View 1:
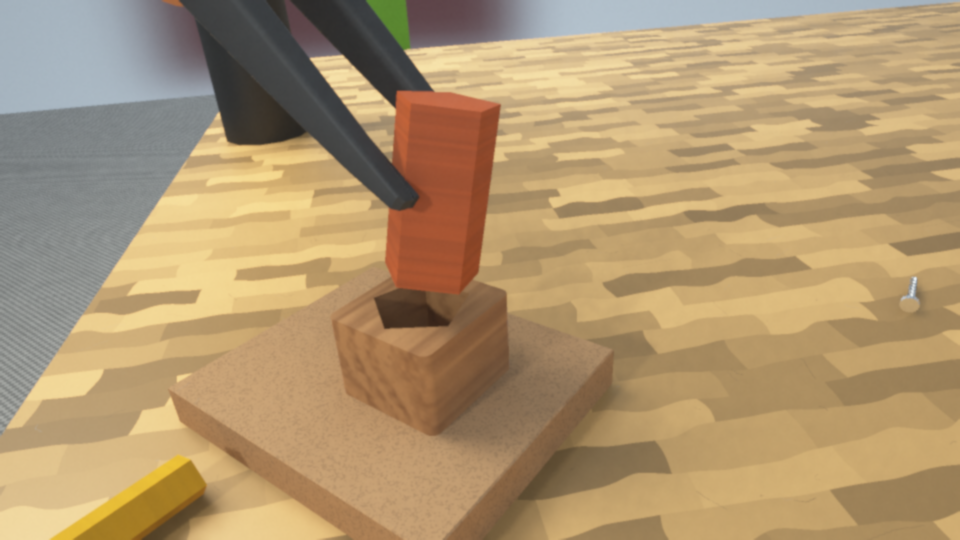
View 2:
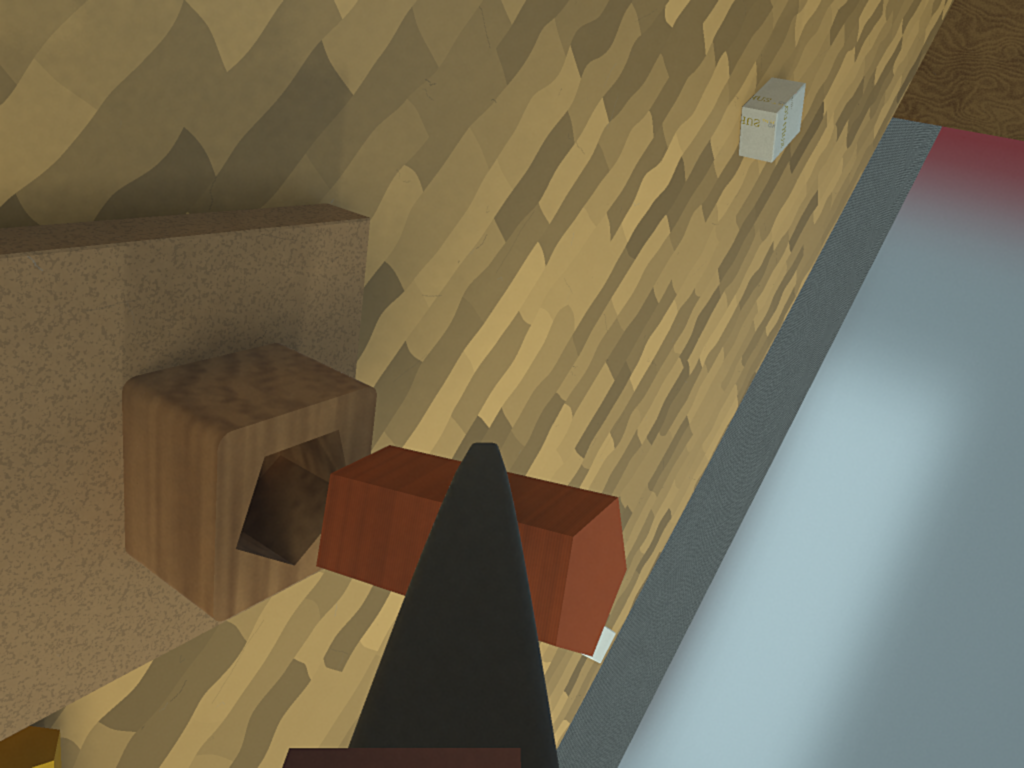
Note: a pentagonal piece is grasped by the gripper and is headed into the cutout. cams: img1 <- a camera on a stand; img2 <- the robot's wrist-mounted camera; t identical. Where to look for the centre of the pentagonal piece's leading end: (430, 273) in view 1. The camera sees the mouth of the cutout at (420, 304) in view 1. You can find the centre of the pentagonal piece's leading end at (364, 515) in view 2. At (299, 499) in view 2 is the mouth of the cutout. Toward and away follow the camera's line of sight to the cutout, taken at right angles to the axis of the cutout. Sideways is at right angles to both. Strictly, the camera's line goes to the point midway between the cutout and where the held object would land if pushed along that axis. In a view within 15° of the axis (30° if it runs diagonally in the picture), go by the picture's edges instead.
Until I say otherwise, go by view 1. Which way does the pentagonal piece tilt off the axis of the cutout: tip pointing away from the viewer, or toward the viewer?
toward
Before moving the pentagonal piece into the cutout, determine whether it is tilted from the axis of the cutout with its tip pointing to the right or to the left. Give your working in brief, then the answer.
Tip at (430, 273)
50 mm back along its center line: (446, 114)
If it were straight, that would be at (414, 117)
The difference has a component of 32.9 px to the right
At about 3.54 px/mm, that's 32.9 / 3.54 = 9.3 mm
Its back end leans asin(9.3 / 50) = 11° that way, so its tip points to the left
=> left
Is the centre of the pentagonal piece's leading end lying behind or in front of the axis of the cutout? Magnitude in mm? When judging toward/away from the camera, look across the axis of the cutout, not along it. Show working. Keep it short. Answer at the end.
View 1: tip at (430, 273), cutout at (420, 304)
View 2: tip at (364, 515), cutout at (299, 499)
Let g be the gap along the axis, d the offset away from view 1's camera, and s the offset to the right in view 1
s ≈ 4.5 mm
In view 1 it looks 9.2 mm out along the axis: 0.85 g + 0.52 d - 0.01 s = 9.2
In view 2 it looks 13.4 mm out along the axis: 0.78 g - 0.62 d + 0.05 s = 13.4
Solving: g = 13.5 mm, d = -4.3 mm
=> 4.3 mm in front
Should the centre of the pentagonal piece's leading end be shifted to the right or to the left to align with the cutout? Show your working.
Tip at (430, 273), cutout at (420, 304)
Gap along the axis ≈ 13.4 mm
Pushed straight in, it lands at (434, 309)
Its miss has a component of 13.8 px to the right
Scale that way ≈ 3.05 px/mm
Offset = 13.8 / 3.05 = 4.5 mm
=> left
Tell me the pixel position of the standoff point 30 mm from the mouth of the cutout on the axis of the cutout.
(410, 221)
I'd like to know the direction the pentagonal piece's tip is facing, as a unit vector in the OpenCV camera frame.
[-0.12, 0.91, 0.39]
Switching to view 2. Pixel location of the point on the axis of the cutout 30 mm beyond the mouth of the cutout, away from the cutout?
(402, 561)
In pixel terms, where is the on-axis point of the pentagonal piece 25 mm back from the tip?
(461, 542)
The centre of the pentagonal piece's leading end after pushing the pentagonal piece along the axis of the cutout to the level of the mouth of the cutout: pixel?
(321, 490)
